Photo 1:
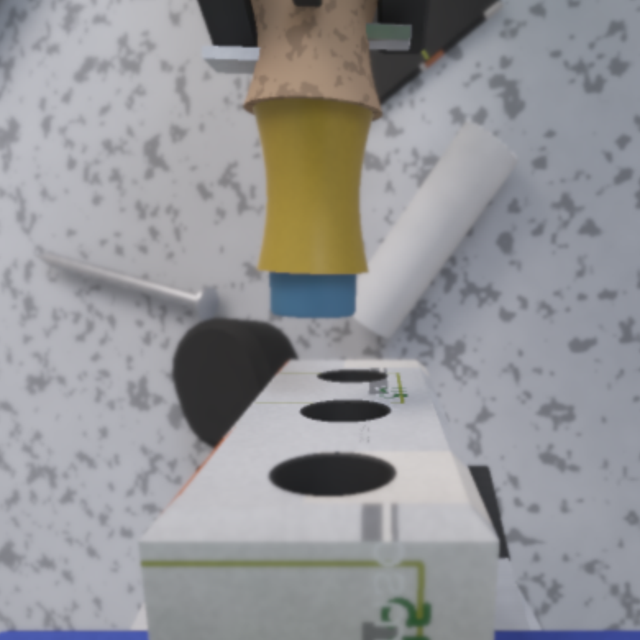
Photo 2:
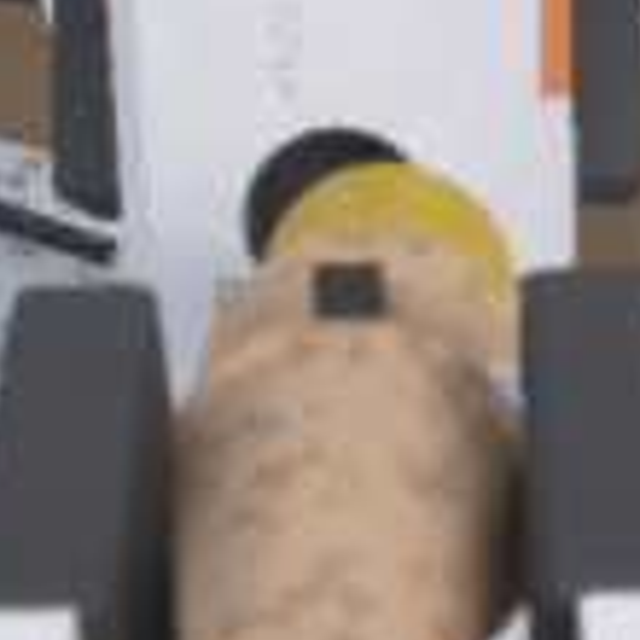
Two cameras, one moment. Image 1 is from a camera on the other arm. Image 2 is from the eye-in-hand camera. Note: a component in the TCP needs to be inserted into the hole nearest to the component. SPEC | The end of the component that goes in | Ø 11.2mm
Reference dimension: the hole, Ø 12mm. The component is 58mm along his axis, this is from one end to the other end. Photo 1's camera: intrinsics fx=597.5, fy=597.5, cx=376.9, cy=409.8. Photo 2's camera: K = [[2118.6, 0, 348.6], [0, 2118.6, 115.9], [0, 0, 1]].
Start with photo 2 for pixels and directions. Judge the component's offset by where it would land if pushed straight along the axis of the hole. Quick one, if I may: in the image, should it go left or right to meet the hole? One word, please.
left
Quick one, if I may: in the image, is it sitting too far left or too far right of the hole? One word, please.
right
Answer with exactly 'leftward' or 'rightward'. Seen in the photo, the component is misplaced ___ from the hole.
rightward
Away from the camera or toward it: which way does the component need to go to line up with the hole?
away
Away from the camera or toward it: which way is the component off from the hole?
toward
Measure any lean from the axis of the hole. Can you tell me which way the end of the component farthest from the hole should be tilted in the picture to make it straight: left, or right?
Right
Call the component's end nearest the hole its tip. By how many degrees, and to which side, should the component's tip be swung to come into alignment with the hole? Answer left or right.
2 degrees, left
